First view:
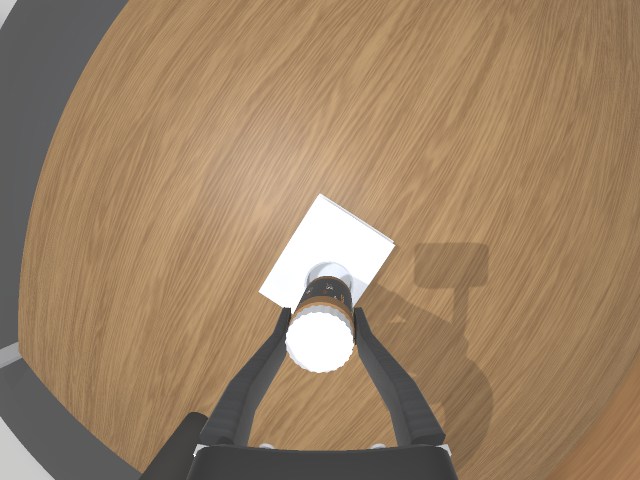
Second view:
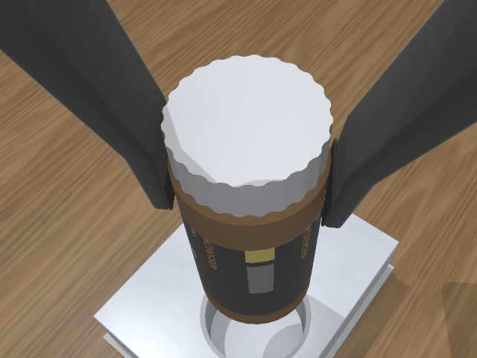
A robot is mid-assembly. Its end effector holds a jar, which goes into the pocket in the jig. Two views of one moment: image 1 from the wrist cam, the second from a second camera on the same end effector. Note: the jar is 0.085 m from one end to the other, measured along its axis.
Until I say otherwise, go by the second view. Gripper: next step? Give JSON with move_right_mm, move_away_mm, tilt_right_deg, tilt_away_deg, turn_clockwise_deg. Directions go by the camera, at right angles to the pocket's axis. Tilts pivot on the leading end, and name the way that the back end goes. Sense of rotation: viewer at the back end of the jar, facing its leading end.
{"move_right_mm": -1.2, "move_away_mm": 0.0, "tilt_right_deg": 0, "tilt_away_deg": 0, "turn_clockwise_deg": 0}
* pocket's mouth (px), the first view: (328, 285)
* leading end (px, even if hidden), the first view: (327, 298)
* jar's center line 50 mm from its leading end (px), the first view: (323, 320)
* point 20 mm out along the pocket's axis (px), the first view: (327, 291)
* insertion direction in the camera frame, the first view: [0.07, -0.09, 0.99]
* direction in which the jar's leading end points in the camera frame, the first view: [0.07, -0.09, 0.99]
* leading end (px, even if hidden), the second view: (255, 271)
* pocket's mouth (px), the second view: (255, 312)
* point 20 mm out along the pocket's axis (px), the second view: (253, 295)
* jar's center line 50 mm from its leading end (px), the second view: (251, 198)
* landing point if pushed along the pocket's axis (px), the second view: (258, 312)
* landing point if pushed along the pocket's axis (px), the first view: (330, 285)
